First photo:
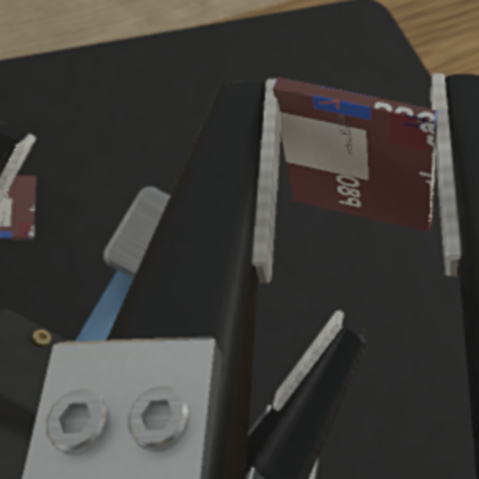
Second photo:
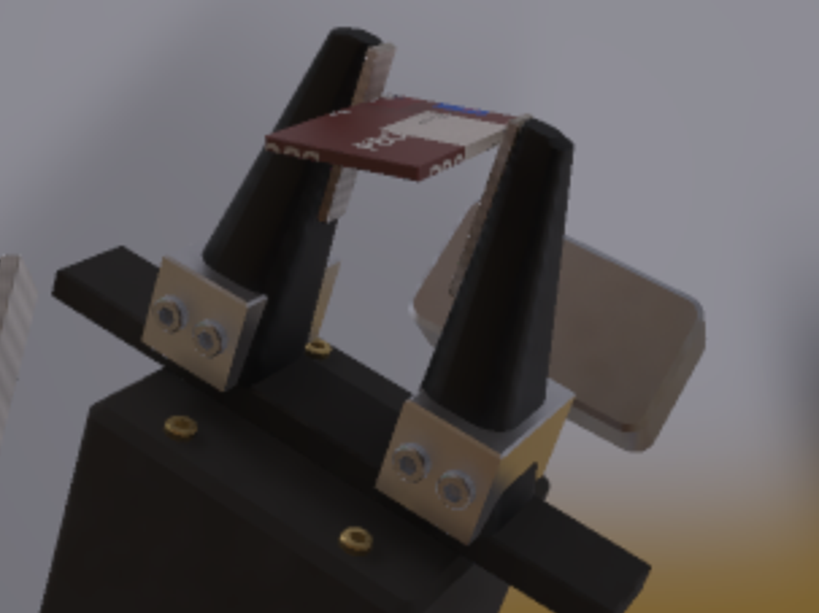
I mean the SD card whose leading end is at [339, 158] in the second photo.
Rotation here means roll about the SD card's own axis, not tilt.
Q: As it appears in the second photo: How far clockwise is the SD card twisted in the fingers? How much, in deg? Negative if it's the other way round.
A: -16.7
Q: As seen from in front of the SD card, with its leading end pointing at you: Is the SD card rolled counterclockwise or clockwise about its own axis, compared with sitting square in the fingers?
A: Counterclockwise
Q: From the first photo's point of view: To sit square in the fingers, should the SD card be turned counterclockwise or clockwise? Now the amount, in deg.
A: 16.7 degrees counterclockwise
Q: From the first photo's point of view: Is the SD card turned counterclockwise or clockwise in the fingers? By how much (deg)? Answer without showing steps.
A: 16.7 degrees clockwise
